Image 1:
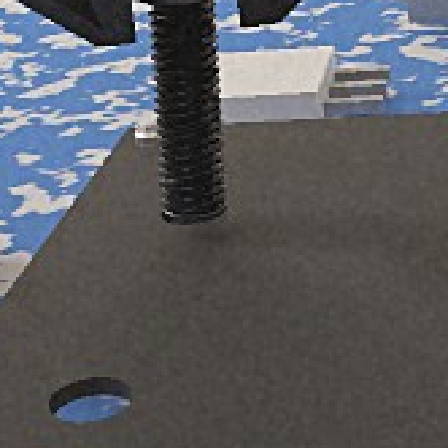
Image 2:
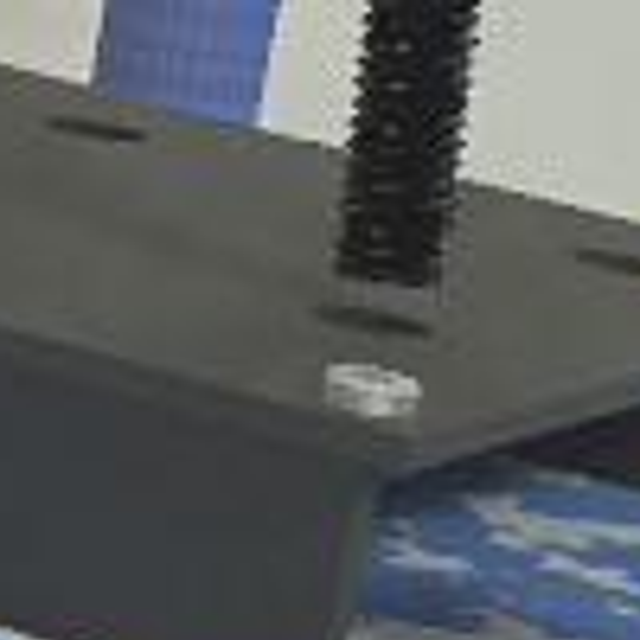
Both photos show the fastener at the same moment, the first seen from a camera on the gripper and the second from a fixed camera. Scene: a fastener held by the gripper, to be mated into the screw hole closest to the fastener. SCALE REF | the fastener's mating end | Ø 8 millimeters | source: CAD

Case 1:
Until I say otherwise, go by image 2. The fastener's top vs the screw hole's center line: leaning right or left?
left

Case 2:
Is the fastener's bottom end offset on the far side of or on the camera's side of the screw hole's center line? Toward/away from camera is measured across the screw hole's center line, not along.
far side

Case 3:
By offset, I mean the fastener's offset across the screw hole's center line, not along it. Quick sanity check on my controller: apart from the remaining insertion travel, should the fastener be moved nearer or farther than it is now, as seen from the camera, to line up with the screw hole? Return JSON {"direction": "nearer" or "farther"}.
{"direction": "nearer"}
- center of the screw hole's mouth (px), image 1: (193, 210)
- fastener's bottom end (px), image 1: (194, 209)
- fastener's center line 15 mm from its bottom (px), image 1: (186, 88)
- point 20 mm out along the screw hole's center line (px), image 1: (171, 55)
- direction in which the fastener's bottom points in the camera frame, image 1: [0.05, 0.98, 0.17]
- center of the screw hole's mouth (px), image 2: (371, 321)
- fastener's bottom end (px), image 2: (388, 274)
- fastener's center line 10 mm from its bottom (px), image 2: (408, 117)
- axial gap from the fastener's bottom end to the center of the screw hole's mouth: 2 mm
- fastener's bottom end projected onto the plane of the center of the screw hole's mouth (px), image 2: (381, 309)
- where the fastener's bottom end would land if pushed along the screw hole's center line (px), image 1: (196, 226)
